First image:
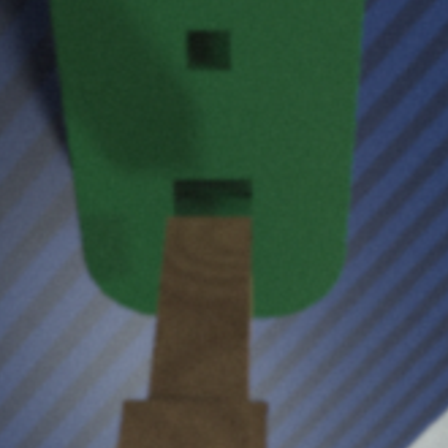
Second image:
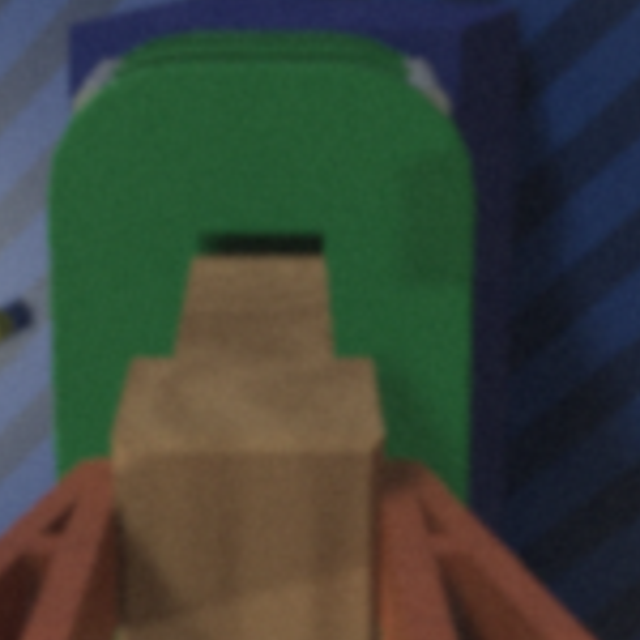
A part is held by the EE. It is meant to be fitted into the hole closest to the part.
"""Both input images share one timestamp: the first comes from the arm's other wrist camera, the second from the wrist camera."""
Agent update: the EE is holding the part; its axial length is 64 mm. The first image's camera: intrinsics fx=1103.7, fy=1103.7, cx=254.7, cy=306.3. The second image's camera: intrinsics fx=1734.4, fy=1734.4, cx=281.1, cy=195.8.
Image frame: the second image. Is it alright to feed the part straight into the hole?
Yes. It's lined up and straight, so slide it straight in.
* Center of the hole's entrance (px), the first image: (212, 211)
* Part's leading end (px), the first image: (210, 249)
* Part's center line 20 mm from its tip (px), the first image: (205, 328)
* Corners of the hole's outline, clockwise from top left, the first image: (170, 178), (252, 179), (252, 243), (174, 243)
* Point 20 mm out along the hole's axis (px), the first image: (208, 284)
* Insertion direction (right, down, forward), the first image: [0.01, -0.67, 0.74]
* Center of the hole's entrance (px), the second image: (261, 293)
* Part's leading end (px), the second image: (258, 320)
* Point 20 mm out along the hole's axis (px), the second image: (258, 345)
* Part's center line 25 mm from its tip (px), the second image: (255, 394)
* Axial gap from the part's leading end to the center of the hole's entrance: 11 mm
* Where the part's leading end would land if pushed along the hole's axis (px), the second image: (260, 293)
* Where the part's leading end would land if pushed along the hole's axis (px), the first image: (212, 211)
